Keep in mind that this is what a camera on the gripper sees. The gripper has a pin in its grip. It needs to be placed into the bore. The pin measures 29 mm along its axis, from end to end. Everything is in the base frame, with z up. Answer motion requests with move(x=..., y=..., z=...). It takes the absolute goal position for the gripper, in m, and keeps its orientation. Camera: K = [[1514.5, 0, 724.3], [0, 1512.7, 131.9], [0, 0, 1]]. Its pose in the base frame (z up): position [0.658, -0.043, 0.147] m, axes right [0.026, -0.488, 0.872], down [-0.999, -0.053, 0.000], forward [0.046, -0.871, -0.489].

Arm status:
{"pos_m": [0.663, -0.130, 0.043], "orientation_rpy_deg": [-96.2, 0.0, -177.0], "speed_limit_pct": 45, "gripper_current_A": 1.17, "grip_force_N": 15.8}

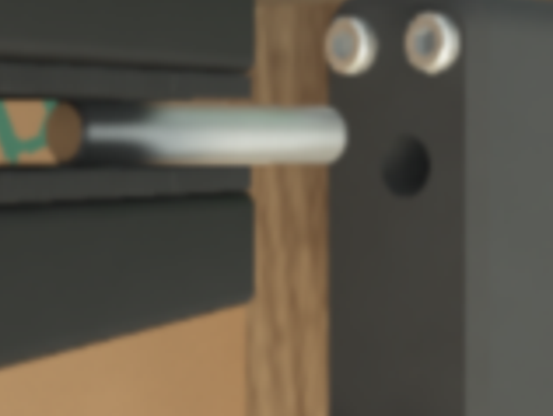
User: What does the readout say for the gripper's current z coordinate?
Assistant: 0.043 m
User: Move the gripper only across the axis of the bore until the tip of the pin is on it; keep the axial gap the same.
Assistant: move(x=0.660, y=-0.130, z=0.046)
